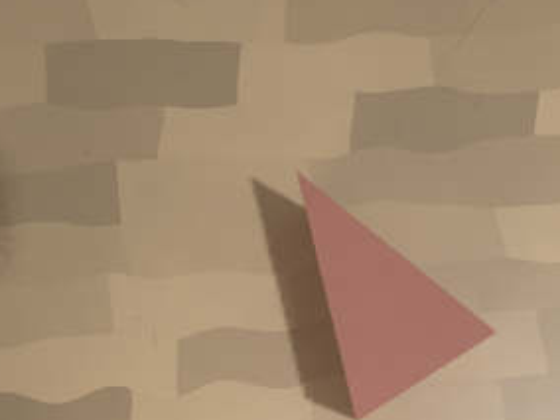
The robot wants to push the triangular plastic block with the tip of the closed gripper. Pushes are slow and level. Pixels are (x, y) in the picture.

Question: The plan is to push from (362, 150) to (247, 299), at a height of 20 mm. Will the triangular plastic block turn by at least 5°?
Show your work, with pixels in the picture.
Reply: In the picture, it goes mostly down.
The center of mass is at (381, 317).
The push's line passes left of the center of mass.
Pushing down, left of the center of mass, turns it counterclockwise.
Answer: Yes
